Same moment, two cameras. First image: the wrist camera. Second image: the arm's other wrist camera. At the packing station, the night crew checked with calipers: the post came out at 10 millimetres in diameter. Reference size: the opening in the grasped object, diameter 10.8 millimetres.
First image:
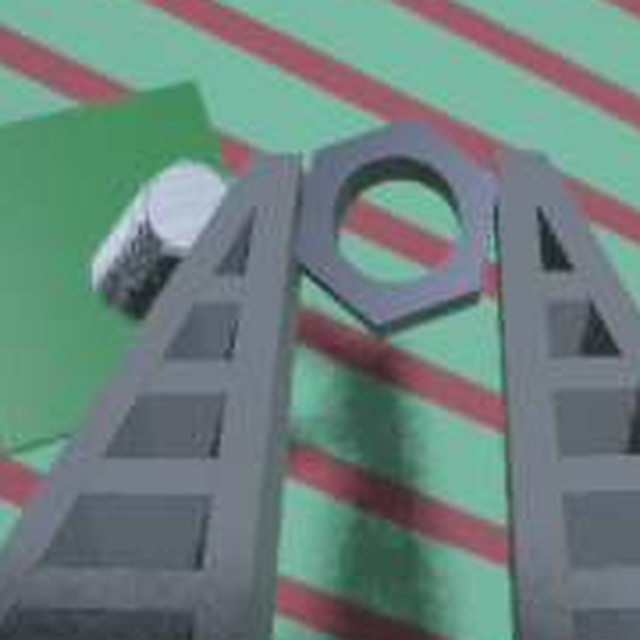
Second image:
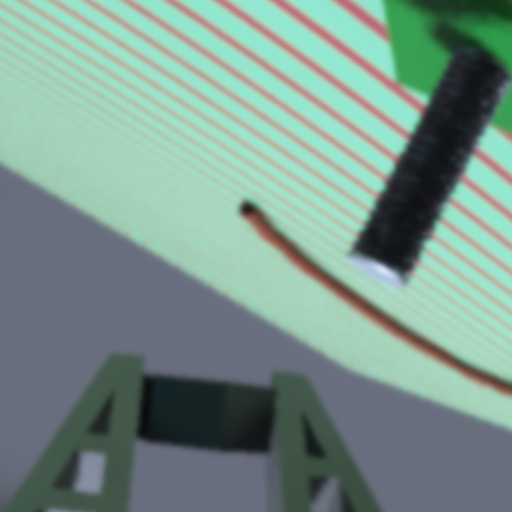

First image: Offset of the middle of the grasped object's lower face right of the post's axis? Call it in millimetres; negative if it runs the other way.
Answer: 14
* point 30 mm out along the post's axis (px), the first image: x=267, y=121
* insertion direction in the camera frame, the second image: [0.47, -0.88, 0.03]
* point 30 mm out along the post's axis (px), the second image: x=274, y=464
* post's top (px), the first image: x=190, y=207
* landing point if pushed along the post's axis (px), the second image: x=296, y=216
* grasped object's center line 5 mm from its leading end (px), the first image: x=397, y=227
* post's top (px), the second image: x=375, y=273
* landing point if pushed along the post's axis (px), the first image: x=319, y=291
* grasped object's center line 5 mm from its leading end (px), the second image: x=204, y=419
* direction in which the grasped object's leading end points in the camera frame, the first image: [-0.01, 0.25, 0.97]
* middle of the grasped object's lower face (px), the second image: x=208, y=380
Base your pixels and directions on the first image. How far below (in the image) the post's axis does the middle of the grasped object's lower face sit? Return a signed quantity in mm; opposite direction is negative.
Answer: 8
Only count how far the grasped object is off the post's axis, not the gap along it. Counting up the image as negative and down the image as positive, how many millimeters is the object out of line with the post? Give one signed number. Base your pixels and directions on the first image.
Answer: +8 mm
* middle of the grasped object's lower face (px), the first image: x=399, y=239
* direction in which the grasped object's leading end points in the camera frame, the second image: [0.11, -0.99, 0.02]
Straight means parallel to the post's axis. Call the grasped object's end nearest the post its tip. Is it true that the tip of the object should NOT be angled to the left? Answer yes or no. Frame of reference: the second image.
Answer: yes
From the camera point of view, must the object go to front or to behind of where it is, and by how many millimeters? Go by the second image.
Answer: To behind, 9 mm
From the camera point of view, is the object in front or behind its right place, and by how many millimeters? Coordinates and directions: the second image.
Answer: In front, 9 mm
